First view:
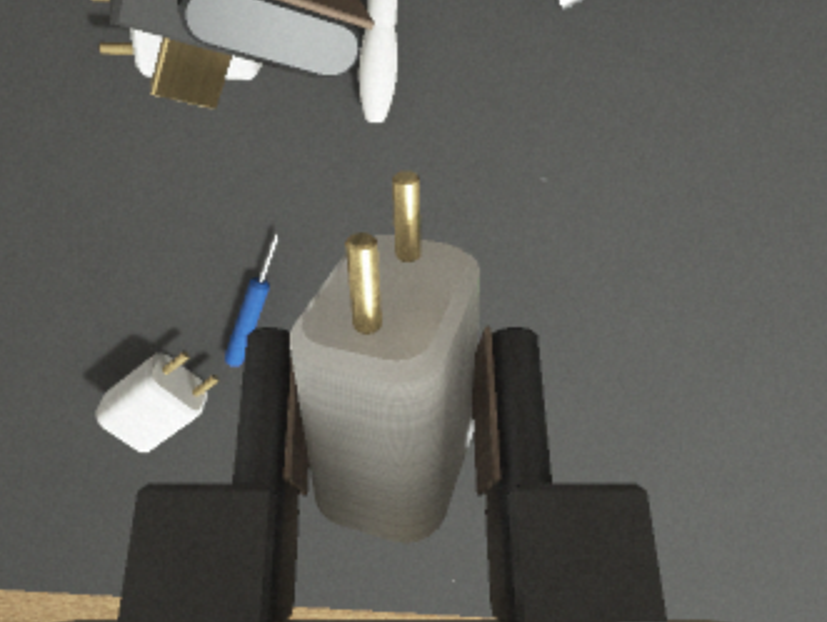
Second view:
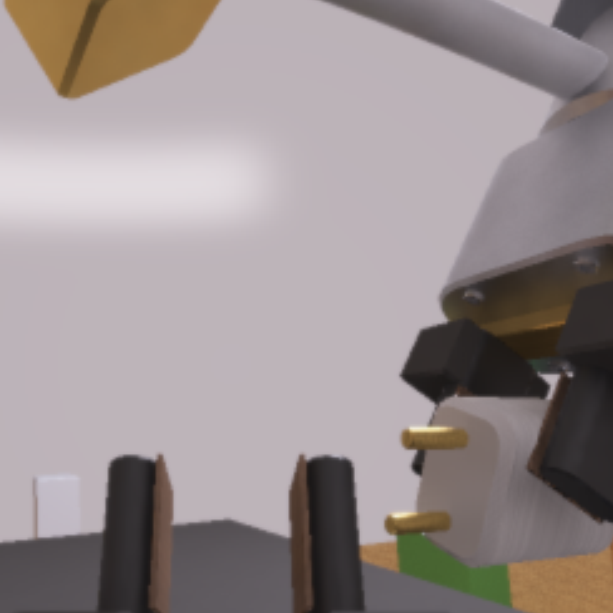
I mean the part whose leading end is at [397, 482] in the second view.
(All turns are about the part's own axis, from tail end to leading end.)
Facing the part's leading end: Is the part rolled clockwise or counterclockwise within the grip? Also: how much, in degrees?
20 degrees clockwise
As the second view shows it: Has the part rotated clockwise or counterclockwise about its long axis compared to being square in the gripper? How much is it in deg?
20 degrees clockwise
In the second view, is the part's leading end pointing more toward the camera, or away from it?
Toward
